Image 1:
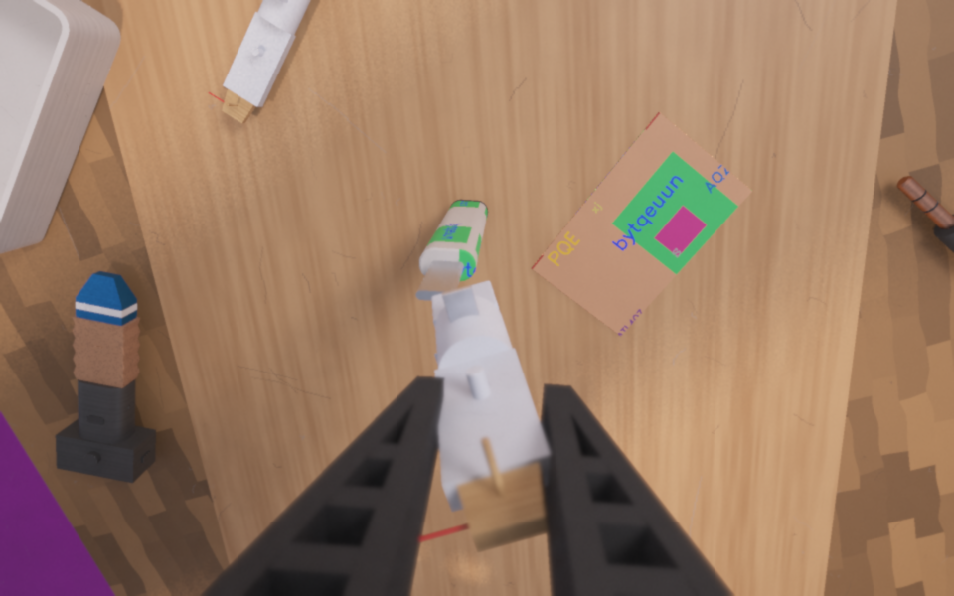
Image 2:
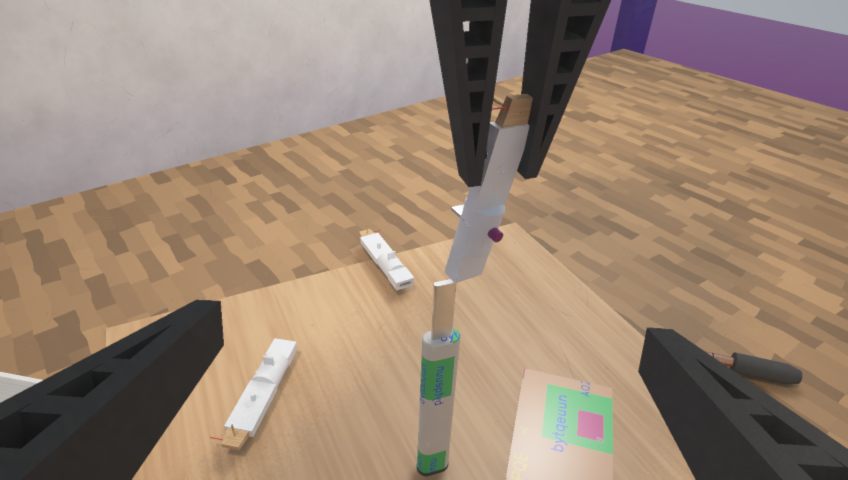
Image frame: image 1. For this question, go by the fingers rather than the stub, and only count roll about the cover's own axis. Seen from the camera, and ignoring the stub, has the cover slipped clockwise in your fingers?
No
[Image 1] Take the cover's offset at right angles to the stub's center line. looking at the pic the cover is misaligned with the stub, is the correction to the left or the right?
to the left
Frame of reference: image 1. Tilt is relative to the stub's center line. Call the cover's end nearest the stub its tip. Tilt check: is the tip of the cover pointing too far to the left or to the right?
left
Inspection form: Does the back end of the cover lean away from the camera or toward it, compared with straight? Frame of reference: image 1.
The back end leans 2° away from the camera.
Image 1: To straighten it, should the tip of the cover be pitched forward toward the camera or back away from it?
The tip should be pitched back away from the camera.
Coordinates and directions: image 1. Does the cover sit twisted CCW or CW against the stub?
It sits twisted 17° CCW.
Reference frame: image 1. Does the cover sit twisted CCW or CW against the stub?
It sits twisted 17° CCW.
